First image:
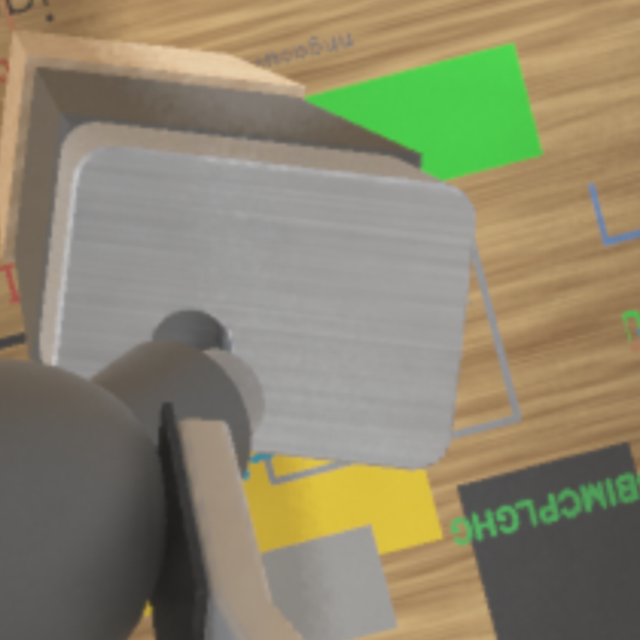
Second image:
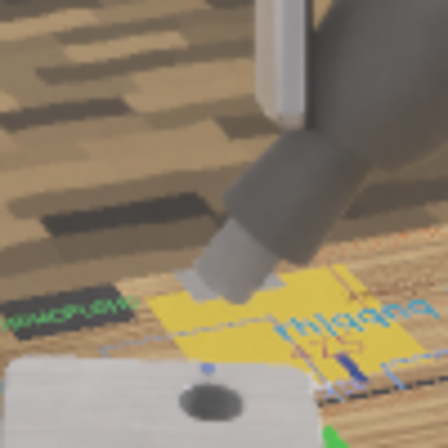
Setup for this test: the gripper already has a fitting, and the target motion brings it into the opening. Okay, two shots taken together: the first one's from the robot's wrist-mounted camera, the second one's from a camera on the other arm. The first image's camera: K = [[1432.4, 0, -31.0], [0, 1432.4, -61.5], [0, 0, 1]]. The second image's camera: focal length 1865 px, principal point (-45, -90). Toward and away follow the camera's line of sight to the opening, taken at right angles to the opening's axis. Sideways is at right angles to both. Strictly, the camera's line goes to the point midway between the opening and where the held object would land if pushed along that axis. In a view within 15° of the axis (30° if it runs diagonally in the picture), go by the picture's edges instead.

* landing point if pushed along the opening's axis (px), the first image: (190, 337)
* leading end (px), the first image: (223, 395)
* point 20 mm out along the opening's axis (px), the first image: (226, 417)
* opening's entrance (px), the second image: (210, 401)

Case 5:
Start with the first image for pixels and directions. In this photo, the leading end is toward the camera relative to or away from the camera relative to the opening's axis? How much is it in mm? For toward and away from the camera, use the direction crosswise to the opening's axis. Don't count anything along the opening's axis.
1.3 mm toward

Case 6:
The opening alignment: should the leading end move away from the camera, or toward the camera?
away
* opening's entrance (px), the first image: (191, 352)
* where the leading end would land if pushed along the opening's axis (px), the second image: (213, 408)

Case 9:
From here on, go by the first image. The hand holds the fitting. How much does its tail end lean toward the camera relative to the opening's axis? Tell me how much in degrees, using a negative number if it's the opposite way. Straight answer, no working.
+19

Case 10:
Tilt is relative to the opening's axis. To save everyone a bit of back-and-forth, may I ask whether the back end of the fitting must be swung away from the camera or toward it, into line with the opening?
Away
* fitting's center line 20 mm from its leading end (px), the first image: (111, 460)
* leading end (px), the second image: (219, 283)

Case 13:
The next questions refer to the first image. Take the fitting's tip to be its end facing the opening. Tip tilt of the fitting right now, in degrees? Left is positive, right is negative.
-30°

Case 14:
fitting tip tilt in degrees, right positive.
30
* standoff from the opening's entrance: 18.6 mm

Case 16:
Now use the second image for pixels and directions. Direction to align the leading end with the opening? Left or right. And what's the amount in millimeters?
0.4 mm left

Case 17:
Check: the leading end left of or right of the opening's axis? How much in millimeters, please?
0.4 mm right

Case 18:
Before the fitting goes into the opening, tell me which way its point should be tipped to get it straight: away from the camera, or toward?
Away
